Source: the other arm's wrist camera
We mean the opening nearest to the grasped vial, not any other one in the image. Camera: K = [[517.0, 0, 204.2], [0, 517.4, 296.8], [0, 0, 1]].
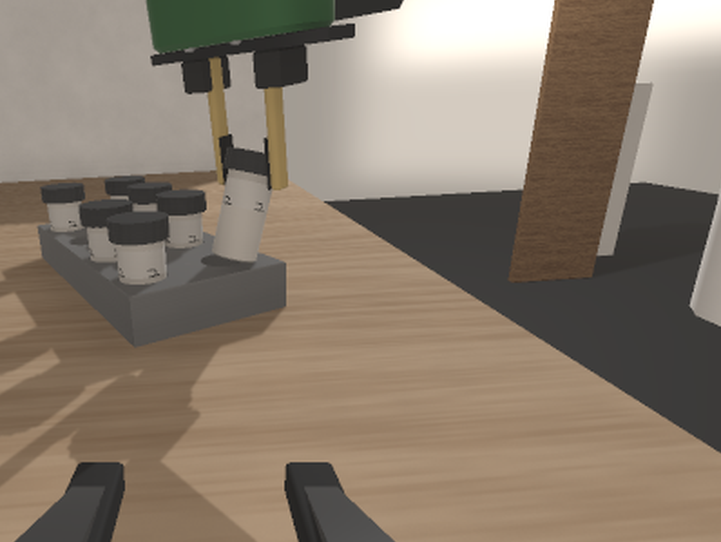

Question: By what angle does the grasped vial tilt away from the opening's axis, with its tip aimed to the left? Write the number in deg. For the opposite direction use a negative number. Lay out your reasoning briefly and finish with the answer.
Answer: Tip at [233, 257]
50 mm back along its center line: [251, 174]
If it were straight, that would be at [231, 173]
The difference has a component of 20.7 px to the right
At about 1.72 px/mm, that's 20.7 / 1.72 = 12.0 mm
Its back end leans asin(12.0 / 50) = 14° that way, so its tip points to the left
Final answer: 14
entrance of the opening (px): [223, 259]
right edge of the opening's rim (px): [245, 258]
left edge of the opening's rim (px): [200, 260]
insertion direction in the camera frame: [0.05, 0.94, 0.35]
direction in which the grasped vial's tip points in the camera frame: [-0.20, 0.95, 0.23]
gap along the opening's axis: 3.5 mm
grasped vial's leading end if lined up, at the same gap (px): [222, 254]
